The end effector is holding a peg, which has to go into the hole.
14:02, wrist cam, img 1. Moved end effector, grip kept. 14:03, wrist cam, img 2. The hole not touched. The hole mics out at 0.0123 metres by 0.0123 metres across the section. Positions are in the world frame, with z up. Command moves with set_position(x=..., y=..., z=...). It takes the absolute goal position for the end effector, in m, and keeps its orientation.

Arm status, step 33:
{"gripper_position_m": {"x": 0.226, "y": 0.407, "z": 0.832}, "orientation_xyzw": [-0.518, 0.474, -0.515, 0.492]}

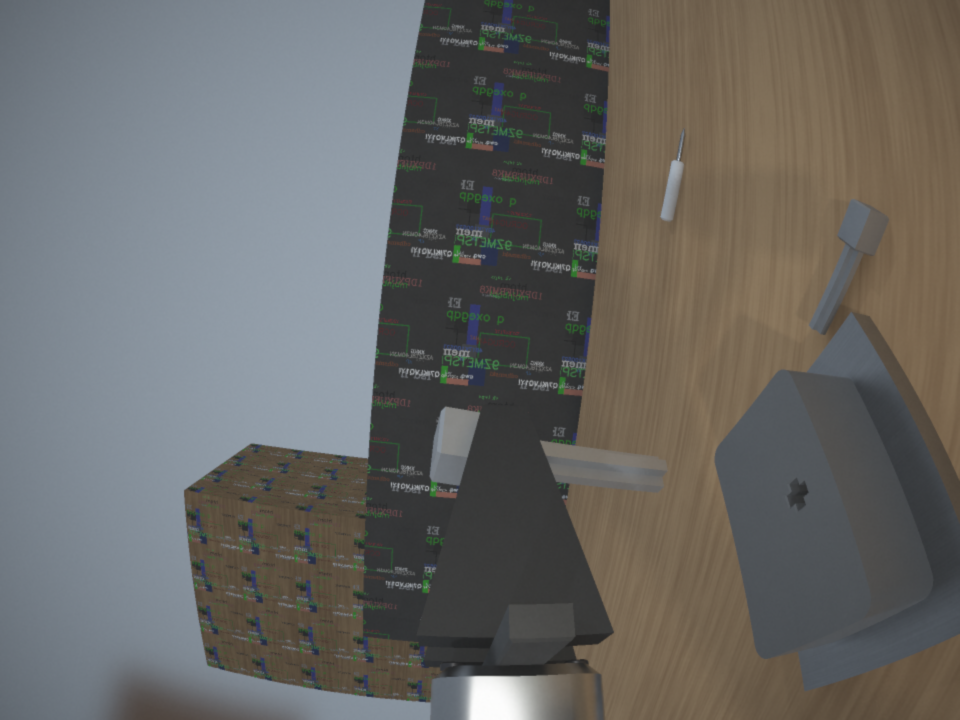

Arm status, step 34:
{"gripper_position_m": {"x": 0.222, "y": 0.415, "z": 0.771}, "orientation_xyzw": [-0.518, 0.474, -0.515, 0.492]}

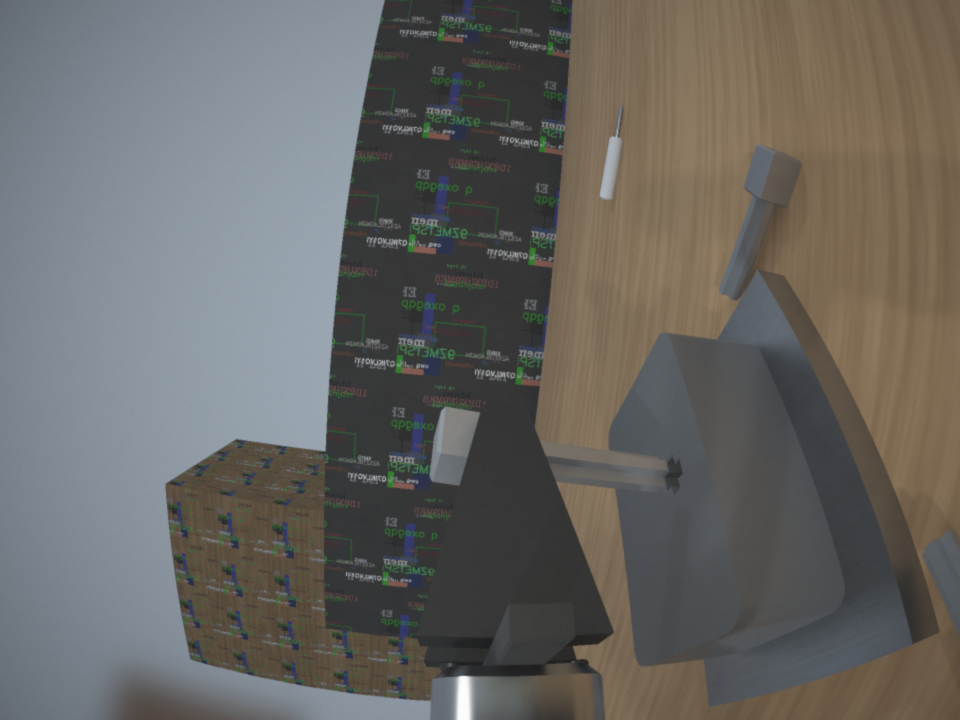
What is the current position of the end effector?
{"x": 0.222, "y": 0.415, "z": 0.771}
